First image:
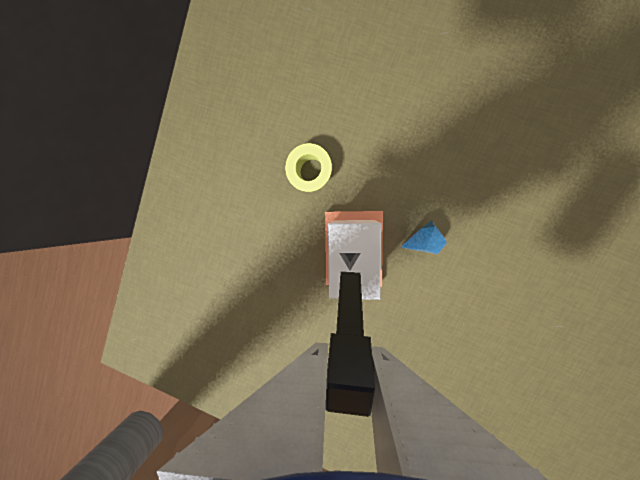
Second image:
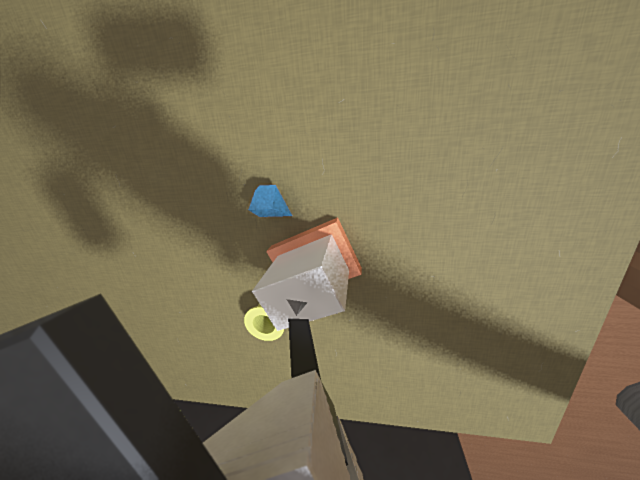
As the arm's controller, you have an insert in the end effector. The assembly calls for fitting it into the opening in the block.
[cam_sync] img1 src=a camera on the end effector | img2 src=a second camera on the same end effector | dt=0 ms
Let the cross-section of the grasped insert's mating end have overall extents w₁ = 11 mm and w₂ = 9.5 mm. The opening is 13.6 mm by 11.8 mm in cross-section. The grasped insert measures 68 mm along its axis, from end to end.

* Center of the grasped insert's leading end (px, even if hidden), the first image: [350, 275]
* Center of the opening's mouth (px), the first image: [349, 259]
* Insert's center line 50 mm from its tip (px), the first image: [349, 352]
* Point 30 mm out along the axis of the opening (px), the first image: [349, 270]
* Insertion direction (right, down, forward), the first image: [0.13, -0.12, 0.98]
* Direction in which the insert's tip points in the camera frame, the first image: [0.12, -0.45, 0.88]
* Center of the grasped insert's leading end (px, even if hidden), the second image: [297, 323]
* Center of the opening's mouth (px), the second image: [296, 306]
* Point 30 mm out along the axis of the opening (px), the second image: [282, 343]
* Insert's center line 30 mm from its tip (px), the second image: [302, 363]
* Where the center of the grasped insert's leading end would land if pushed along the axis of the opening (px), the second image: [304, 302]
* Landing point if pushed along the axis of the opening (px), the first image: [350, 268]

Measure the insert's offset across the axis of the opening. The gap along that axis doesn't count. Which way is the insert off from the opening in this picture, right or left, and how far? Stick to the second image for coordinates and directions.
Right, 4.0 mm

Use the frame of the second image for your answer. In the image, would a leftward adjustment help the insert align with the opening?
Yes

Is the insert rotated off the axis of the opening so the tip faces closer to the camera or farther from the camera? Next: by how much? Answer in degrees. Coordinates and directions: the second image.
Farther, 15°

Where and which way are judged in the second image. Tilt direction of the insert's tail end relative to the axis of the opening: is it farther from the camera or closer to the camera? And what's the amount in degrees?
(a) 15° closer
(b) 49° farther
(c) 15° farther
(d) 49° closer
a

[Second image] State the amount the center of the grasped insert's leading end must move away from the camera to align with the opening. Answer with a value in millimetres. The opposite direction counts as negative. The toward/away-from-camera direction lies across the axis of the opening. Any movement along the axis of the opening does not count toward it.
+4.4

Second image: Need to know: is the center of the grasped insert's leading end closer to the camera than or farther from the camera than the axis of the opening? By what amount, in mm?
Closer, 4.4 mm

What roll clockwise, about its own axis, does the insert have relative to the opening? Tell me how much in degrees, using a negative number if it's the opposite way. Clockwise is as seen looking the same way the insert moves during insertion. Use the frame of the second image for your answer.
+3

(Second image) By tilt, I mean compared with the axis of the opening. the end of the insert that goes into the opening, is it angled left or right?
left

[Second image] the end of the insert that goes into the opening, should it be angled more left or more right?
right
